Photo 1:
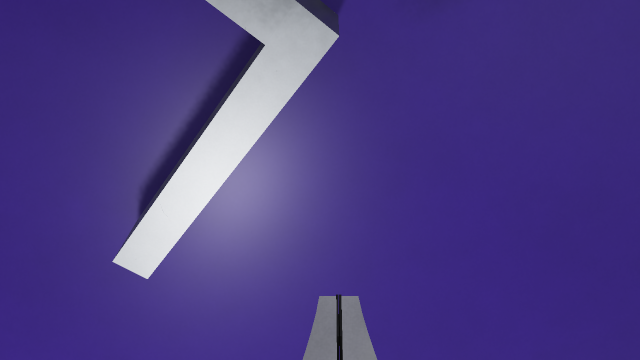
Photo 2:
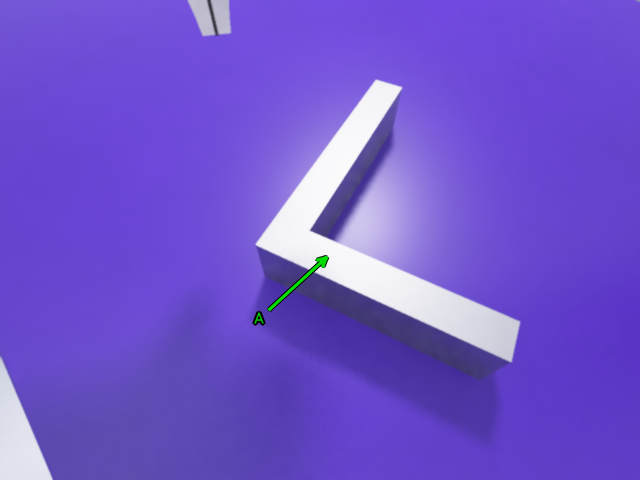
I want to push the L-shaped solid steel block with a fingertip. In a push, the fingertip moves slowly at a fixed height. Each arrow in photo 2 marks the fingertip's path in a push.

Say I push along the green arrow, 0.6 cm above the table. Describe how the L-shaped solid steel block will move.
It slides along with almost no turn.
